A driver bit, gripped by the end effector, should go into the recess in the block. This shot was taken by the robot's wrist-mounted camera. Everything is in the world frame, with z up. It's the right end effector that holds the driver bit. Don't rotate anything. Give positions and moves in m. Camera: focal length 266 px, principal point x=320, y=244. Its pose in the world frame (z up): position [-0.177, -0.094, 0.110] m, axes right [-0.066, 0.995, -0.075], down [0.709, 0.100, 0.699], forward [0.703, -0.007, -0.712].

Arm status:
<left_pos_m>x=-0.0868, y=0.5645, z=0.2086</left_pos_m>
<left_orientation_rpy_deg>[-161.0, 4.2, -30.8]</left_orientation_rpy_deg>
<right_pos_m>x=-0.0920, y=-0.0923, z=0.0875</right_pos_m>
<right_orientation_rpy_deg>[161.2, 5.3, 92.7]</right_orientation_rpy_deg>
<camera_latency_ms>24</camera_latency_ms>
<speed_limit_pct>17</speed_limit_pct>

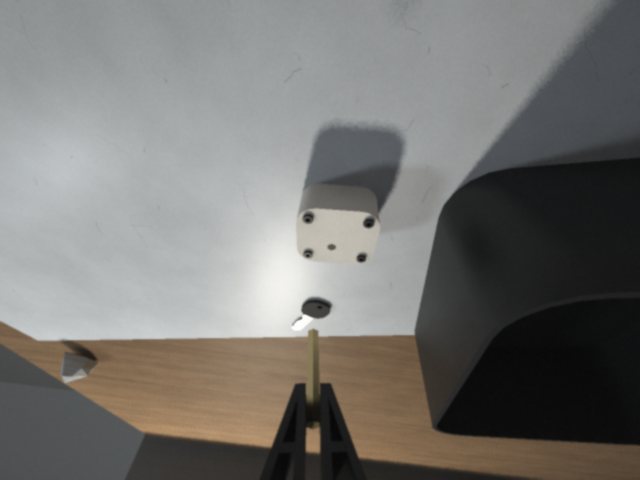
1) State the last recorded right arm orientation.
[161.2, 5.3, 92.7]
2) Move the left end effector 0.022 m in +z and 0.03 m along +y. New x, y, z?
x=-0.0868, y=0.5945, z=0.2306
